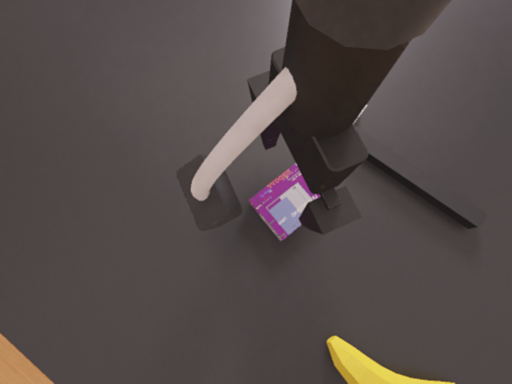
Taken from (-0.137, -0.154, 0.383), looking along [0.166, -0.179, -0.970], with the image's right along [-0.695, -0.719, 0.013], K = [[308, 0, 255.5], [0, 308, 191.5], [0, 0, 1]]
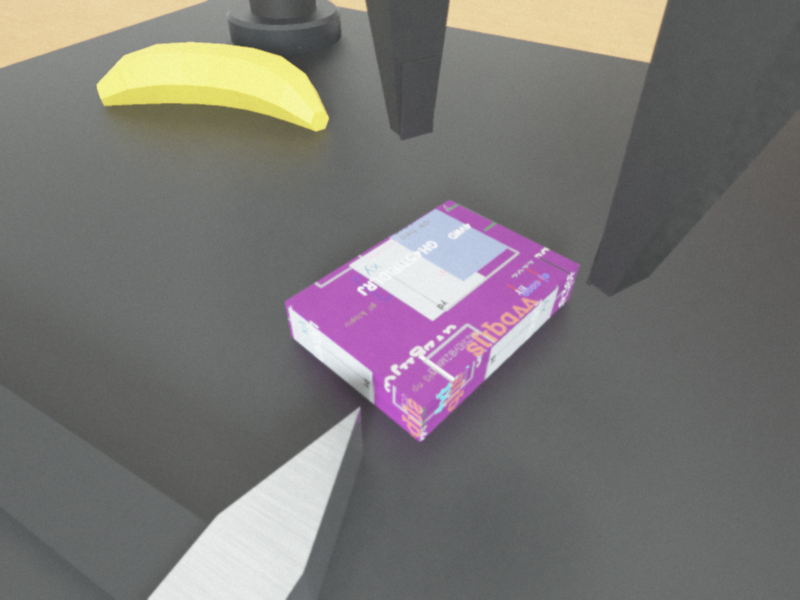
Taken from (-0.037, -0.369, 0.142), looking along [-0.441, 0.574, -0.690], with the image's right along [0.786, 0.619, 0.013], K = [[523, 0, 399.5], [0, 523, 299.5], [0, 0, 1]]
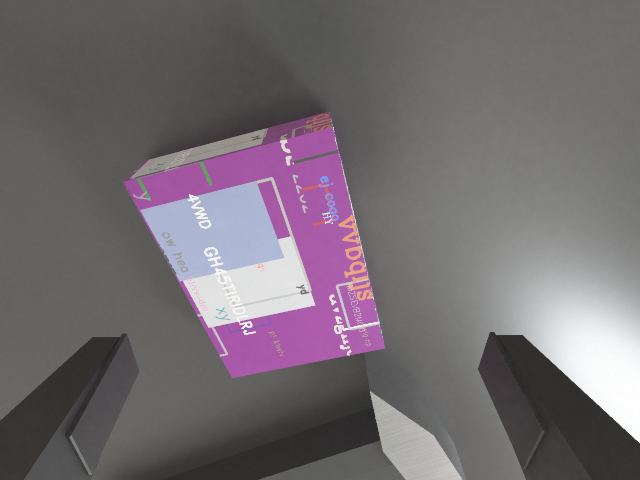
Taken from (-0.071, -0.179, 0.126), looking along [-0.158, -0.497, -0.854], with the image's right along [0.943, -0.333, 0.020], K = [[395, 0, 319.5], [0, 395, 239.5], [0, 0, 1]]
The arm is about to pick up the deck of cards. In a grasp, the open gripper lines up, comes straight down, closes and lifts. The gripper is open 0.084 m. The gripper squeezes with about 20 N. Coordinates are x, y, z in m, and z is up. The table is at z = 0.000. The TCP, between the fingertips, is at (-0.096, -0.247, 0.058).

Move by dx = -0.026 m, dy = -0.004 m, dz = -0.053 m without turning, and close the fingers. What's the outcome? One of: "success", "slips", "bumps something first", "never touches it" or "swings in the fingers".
bumps something first

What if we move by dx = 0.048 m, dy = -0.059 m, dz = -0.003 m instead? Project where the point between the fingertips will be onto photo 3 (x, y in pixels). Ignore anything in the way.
(527, 433)

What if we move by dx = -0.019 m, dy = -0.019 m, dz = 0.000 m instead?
(267, 415)
